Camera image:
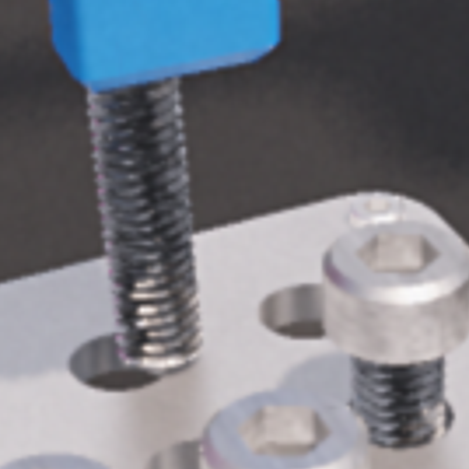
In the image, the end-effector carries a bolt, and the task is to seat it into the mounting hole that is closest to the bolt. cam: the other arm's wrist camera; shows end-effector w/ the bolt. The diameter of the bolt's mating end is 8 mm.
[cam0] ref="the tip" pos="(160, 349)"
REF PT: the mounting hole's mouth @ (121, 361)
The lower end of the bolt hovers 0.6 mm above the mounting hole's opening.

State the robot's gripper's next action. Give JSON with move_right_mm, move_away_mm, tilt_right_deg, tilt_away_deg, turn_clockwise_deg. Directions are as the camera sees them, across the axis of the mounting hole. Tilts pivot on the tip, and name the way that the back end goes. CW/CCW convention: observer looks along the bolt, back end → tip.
{"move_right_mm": -3.6, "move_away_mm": -0.6, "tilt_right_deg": 2, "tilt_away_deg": -6, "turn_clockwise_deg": 0}
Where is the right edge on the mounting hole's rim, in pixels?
(173, 357)
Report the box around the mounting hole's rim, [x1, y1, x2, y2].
[68, 332, 173, 391]
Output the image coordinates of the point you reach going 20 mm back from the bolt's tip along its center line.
(138, 143)
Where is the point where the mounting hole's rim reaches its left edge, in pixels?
(68, 365)
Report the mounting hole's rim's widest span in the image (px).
106 px
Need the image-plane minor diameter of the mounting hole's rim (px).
59 px
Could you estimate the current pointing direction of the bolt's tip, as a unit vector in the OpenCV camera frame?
[0.10, 0.90, 0.43]
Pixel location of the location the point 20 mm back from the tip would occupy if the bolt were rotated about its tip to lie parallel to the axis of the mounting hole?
(146, 153)
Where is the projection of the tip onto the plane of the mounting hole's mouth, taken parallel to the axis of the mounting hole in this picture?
(160, 354)
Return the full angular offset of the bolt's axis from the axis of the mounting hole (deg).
7°
